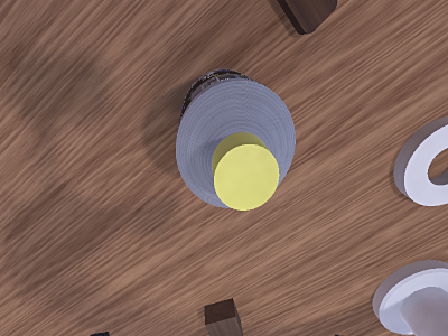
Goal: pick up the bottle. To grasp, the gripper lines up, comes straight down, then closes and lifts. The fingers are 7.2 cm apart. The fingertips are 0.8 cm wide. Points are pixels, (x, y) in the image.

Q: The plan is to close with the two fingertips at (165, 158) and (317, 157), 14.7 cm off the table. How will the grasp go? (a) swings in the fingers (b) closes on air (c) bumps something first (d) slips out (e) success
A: e
